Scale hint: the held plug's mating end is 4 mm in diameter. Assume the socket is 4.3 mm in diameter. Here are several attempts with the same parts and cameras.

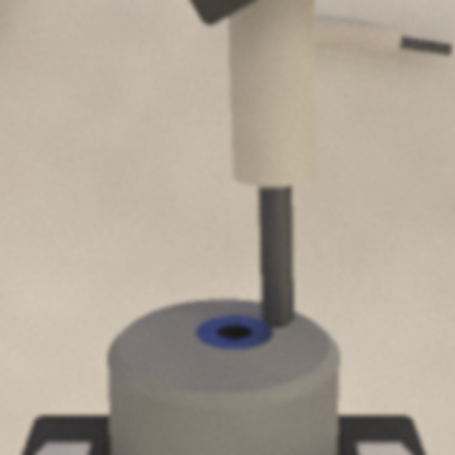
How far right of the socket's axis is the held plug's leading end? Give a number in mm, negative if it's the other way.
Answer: 5
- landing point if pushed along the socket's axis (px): x=278, y=325

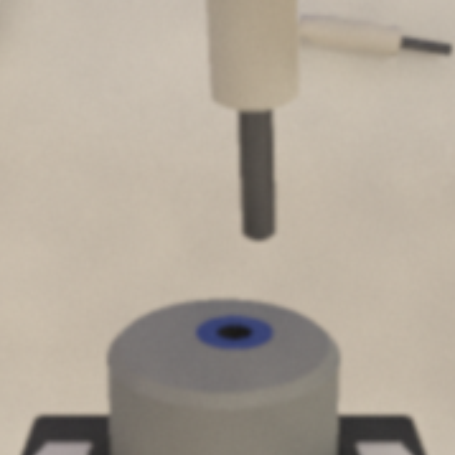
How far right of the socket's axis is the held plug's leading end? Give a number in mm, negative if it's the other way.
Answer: 3
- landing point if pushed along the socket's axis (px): x=258, y=322

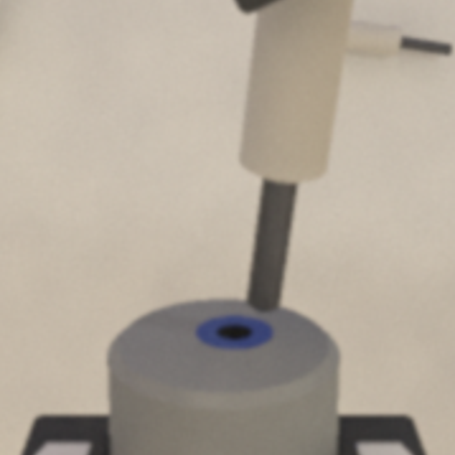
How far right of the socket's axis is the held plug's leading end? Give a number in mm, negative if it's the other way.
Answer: 3
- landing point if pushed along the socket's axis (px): x=262, y=340
